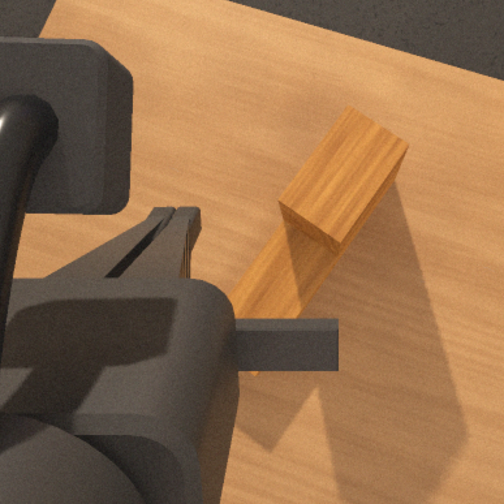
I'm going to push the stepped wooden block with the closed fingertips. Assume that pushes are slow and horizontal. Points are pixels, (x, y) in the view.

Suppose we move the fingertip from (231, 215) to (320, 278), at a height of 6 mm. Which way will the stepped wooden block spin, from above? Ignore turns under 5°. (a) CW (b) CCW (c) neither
b
